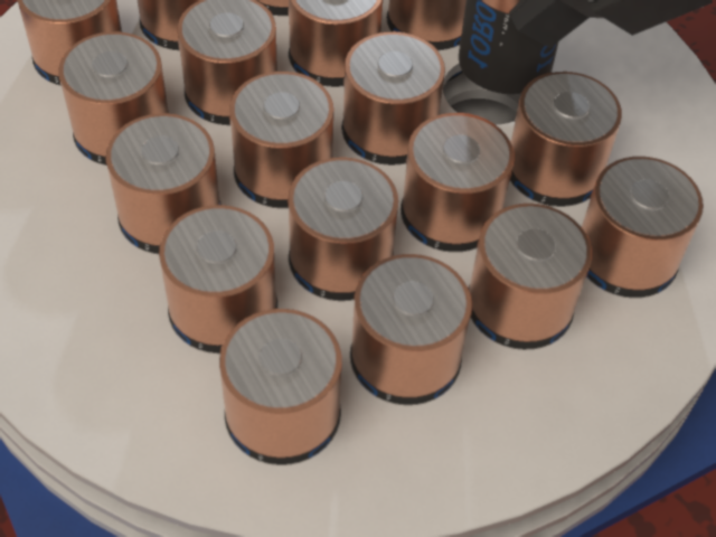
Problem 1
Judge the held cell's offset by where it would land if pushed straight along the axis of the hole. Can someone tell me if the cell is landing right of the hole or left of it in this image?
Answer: It's landing right of it.

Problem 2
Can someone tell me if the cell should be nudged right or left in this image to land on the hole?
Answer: It should be nudged left.

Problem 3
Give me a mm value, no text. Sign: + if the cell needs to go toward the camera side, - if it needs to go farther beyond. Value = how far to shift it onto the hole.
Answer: -1.7
